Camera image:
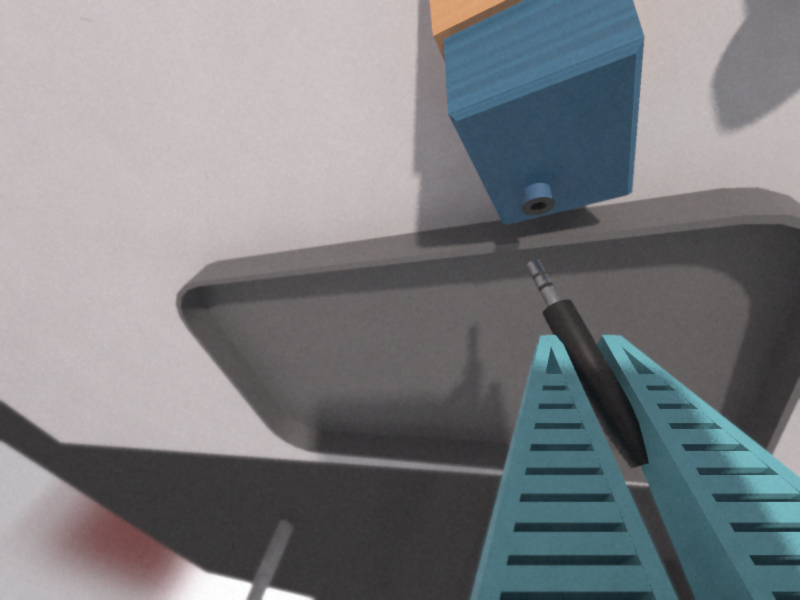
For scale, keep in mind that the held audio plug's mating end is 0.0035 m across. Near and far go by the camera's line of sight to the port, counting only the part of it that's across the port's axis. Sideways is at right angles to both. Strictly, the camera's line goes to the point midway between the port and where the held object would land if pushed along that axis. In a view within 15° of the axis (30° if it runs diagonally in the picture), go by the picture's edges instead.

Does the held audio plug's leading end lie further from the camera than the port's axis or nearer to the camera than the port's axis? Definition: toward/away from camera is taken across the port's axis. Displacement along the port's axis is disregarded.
Further

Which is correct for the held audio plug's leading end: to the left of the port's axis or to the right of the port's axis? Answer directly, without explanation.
Left

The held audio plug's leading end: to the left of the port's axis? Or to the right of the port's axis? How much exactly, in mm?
Left, 3 mm

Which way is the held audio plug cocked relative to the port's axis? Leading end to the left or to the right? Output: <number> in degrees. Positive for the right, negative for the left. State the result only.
-18

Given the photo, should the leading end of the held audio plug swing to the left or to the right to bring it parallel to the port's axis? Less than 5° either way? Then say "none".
Right

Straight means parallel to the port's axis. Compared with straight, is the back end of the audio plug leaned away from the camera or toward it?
Toward the camera

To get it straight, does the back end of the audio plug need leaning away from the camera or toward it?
Away from the camera

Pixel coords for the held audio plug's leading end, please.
(532, 262)

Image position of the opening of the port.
(538, 206)

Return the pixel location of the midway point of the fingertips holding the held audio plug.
(576, 343)

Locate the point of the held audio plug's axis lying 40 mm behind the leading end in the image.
(615, 414)

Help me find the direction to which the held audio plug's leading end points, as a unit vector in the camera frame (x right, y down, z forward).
[-0.25, -0.82, 0.51]

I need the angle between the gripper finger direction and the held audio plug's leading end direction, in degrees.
21°

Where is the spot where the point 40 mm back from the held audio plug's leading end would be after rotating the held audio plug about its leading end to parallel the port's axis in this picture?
(553, 426)

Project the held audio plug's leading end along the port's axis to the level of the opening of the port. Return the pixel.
(526, 222)
